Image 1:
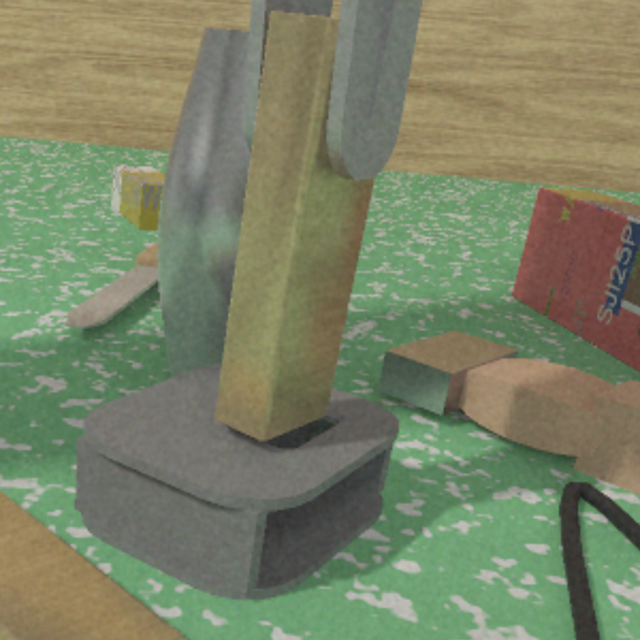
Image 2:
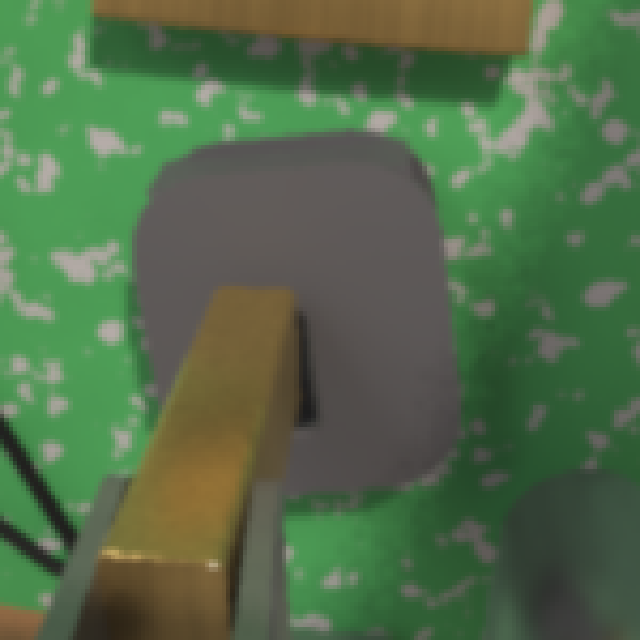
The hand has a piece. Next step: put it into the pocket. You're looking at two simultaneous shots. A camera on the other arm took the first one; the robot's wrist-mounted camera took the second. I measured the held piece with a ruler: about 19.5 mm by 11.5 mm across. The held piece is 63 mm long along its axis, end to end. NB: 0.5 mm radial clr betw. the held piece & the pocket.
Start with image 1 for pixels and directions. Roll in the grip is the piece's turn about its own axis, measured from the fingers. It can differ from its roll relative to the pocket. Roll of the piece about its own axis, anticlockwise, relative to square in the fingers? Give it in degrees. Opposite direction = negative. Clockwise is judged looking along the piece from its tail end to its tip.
0
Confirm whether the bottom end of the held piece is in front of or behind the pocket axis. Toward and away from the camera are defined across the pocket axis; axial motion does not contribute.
in front
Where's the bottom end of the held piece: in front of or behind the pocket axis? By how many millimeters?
in front, 6 mm
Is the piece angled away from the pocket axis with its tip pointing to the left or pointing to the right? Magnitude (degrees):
left, 2°
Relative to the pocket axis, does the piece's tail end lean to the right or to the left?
right
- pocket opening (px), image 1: [287, 421]
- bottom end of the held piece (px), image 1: [271, 416]
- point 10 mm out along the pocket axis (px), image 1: [295, 369]
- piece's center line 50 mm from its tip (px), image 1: [323, 114]
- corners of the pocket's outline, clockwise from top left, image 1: [227, 426], [287, 397], [344, 416], [288, 448]
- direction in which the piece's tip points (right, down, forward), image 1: [-0.10, 0.89, 0.45]
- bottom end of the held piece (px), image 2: [257, 347]
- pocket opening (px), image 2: [265, 376]
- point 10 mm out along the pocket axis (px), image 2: [259, 409]
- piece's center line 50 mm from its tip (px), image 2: [193, 558]
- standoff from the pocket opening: 3 mm
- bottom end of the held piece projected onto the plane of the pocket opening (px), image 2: [259, 339]
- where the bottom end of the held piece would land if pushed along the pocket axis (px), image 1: [269, 430]
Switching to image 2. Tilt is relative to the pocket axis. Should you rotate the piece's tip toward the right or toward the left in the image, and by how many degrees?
Toward the left, 2°
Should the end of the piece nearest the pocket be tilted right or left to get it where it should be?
left
